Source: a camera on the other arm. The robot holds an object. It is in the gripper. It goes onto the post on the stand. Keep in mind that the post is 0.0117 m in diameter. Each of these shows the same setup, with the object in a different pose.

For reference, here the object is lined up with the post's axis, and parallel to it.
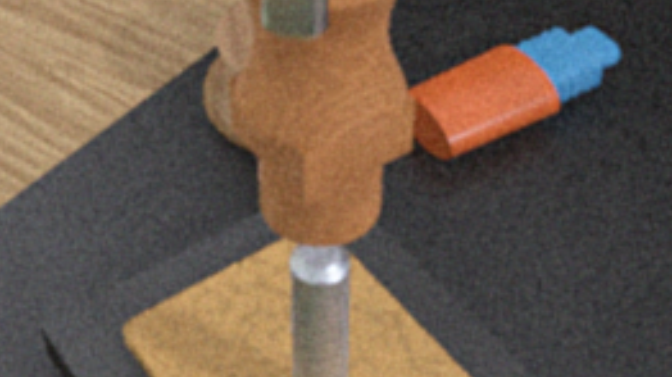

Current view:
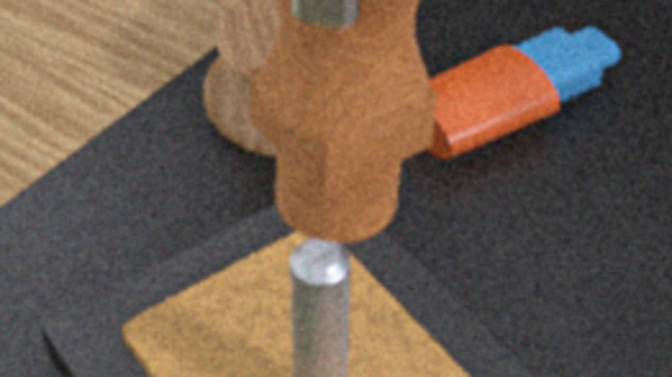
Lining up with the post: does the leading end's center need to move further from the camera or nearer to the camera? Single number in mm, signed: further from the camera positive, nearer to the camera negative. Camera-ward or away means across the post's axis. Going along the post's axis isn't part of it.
0.5

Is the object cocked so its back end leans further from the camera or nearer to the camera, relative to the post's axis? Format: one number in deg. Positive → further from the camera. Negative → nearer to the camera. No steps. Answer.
2

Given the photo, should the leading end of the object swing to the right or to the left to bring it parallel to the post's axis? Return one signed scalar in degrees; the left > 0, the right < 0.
-2

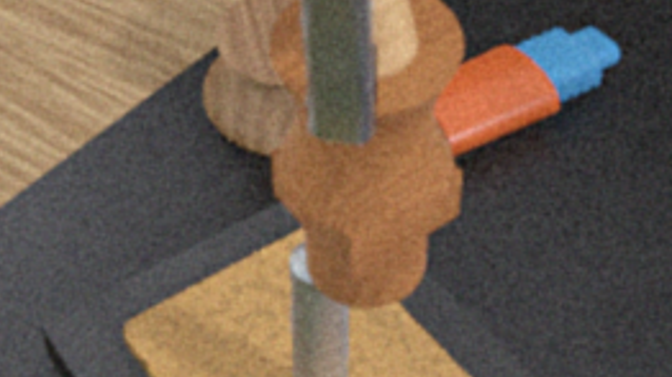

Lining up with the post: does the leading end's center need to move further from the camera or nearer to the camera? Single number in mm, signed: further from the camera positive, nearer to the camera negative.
7.1

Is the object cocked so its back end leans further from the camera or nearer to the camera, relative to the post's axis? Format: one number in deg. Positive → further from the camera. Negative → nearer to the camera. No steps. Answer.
-6

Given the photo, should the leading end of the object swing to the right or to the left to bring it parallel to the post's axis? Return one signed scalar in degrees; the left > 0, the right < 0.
1

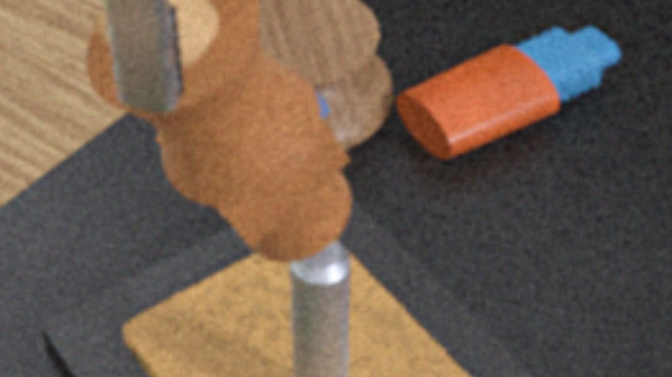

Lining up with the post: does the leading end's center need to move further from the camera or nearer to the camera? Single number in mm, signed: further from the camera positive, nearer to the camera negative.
-1.1

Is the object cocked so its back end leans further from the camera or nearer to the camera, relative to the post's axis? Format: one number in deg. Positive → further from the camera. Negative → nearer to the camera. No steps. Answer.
-13

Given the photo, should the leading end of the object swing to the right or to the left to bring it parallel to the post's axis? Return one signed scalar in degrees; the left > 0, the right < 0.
19

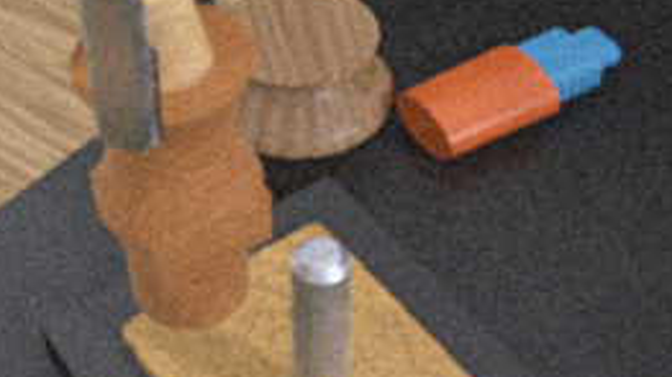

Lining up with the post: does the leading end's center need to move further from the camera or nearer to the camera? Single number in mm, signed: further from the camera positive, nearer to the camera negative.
7.2

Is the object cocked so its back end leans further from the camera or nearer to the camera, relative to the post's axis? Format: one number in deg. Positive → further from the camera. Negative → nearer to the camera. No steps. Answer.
-2

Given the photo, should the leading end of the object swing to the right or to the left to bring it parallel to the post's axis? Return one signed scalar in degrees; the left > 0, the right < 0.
1

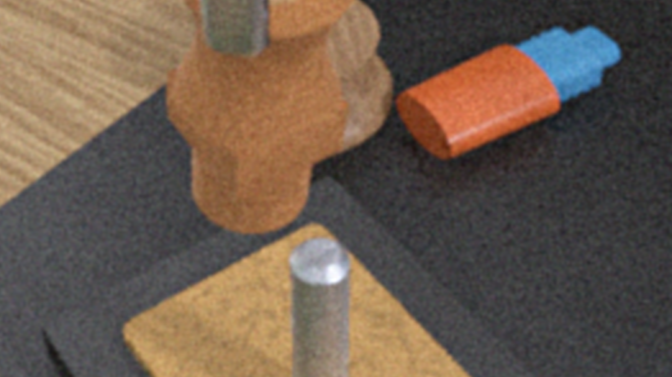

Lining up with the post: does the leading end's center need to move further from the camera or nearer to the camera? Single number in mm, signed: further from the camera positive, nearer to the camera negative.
-6.0

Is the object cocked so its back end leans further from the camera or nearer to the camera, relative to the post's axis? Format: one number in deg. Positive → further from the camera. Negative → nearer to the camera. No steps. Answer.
-8

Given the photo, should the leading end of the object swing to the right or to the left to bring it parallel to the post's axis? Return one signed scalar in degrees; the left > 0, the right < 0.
-5

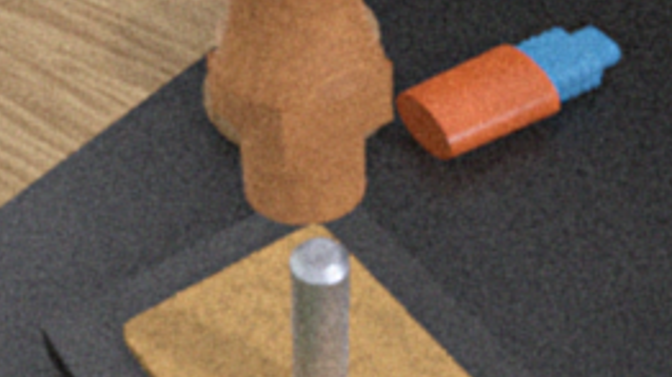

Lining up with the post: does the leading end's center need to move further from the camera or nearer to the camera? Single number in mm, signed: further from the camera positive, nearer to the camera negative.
-1.1

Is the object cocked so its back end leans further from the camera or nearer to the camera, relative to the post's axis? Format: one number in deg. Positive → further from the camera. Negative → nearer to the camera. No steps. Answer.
7

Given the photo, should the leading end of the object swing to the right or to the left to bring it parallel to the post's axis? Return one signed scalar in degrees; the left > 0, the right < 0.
2

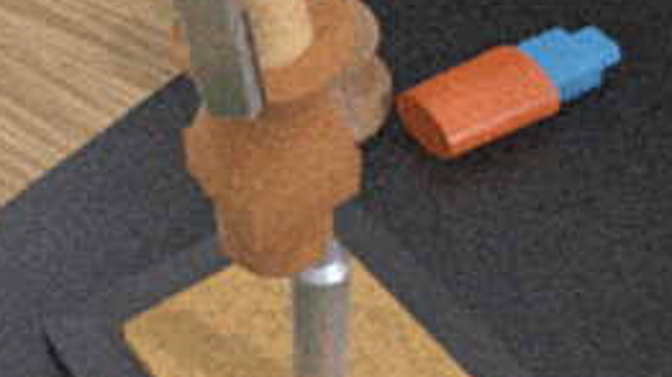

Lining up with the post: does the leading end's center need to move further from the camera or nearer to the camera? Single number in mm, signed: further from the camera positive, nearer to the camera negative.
-4.5

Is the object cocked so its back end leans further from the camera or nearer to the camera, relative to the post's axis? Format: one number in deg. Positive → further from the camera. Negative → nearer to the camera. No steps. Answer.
-8

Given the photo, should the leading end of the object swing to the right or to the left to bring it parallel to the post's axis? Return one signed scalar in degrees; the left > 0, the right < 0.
1
